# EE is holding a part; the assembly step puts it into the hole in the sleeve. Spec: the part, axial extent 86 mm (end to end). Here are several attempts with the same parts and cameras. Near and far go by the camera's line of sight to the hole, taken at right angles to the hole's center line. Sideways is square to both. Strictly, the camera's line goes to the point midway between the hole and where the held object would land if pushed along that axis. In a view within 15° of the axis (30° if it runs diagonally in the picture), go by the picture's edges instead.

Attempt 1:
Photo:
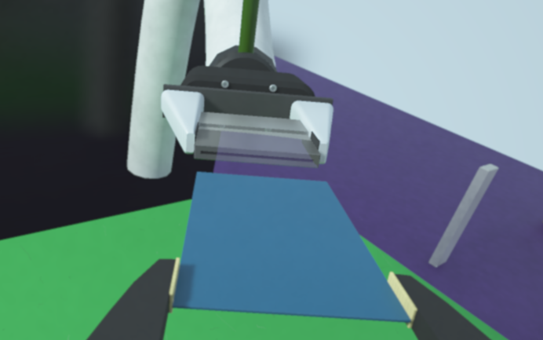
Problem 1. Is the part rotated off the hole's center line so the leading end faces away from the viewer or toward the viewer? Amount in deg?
0°
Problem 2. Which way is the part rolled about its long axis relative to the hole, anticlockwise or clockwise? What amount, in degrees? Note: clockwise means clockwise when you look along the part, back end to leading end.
0°
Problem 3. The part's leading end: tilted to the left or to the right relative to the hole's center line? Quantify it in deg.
0°
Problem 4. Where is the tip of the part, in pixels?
[262, 177]
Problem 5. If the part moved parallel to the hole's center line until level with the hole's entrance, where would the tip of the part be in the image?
[257, 156]
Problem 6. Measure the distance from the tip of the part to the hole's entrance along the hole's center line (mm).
28.0

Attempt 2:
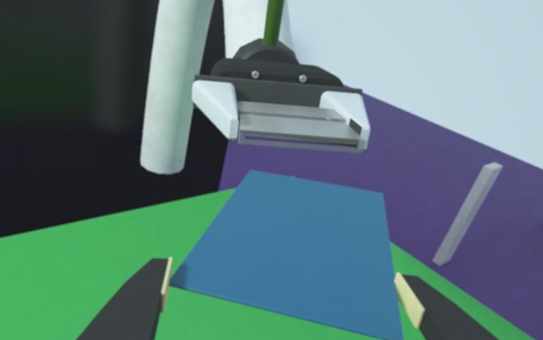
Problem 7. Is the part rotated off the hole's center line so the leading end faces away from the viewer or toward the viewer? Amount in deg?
9° away
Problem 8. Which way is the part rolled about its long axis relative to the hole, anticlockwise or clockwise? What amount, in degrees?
0°
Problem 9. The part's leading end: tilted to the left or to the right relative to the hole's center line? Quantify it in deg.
14° right
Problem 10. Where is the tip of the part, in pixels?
[314, 181]
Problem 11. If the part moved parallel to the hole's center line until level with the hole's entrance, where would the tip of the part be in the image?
[299, 155]
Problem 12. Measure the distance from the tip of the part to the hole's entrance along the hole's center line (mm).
35.8

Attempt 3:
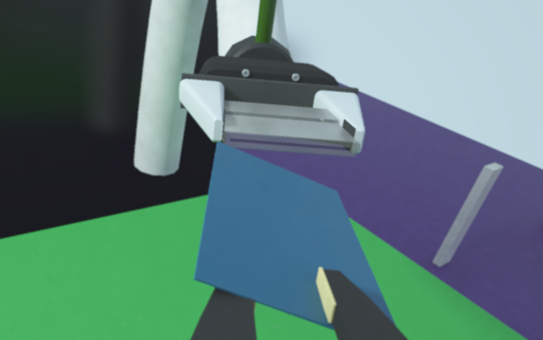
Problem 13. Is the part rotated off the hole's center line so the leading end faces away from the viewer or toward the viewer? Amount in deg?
3° toward
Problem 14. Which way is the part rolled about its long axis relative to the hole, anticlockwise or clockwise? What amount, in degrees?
19° clockwise
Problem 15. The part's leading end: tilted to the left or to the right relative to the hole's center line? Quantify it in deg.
4° right
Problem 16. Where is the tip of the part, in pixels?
[278, 167]
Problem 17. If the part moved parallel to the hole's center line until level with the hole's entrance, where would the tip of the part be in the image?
[273, 153]
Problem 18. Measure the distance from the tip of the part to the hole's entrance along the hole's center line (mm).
18.8

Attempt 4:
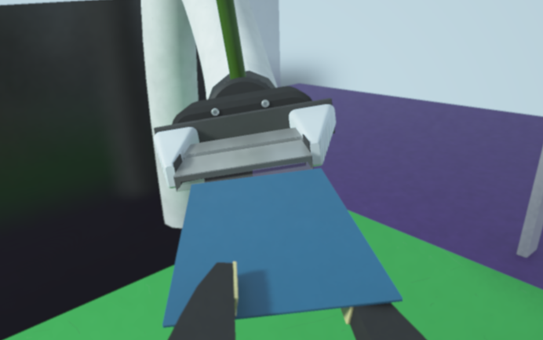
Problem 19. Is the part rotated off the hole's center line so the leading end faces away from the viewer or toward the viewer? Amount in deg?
5° toward
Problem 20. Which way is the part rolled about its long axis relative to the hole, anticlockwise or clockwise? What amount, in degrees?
2° clockwise
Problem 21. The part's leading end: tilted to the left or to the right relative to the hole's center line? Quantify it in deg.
2° left
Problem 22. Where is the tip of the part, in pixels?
[255, 177]
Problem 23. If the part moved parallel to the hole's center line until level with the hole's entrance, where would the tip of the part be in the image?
[255, 173]
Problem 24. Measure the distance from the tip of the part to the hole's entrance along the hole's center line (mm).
6.5

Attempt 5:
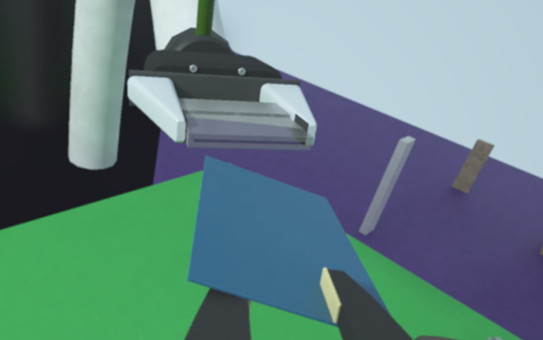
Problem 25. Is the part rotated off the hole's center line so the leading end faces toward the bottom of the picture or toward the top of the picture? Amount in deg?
2° down
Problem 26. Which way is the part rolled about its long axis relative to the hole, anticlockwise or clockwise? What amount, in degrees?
16° clockwise
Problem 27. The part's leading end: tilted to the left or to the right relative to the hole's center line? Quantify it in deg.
10° right
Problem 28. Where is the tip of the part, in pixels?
[266, 177]
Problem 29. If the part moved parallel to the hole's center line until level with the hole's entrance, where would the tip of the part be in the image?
[250, 153]
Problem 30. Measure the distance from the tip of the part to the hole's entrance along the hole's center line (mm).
30.2

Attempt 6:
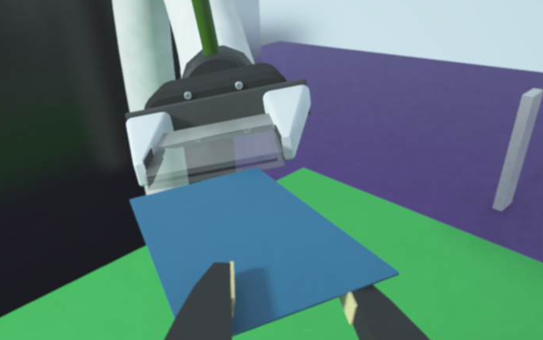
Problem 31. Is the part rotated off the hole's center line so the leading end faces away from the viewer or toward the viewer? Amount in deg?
4° away
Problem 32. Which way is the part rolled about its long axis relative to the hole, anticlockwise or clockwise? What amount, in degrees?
4° clockwise
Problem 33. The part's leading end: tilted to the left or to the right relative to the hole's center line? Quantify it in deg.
20° left
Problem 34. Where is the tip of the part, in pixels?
[195, 183]
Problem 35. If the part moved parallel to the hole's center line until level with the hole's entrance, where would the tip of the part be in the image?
[197, 175]
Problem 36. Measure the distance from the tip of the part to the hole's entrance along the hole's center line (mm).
9.7

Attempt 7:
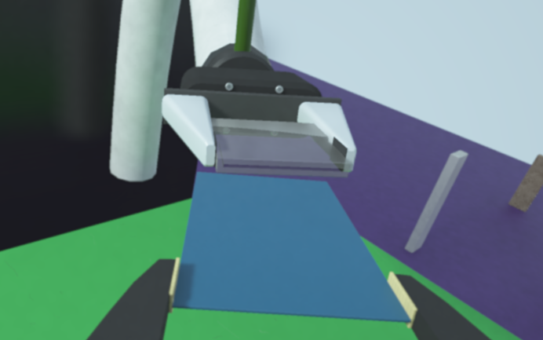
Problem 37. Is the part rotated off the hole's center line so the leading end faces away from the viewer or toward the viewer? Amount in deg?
3° away
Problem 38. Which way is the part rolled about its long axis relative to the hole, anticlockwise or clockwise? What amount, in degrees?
1° clockwise
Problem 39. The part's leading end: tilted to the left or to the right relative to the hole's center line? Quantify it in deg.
3° right
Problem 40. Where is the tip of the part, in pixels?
[262, 177]
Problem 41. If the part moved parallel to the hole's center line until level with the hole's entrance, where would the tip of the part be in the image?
[257, 167]
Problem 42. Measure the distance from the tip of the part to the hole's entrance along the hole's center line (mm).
12.5

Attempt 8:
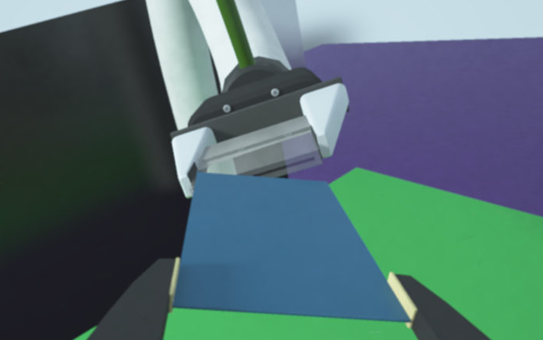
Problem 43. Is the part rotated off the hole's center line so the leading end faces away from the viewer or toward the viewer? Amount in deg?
1° toward
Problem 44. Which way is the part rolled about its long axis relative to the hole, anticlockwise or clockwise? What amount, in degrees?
24° clockwise
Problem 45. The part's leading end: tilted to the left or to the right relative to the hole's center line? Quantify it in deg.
5° left
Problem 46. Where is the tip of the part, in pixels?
[262, 177]
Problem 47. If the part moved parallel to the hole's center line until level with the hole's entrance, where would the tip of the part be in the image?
[262, 169]
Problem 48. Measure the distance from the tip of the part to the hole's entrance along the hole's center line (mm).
10.4
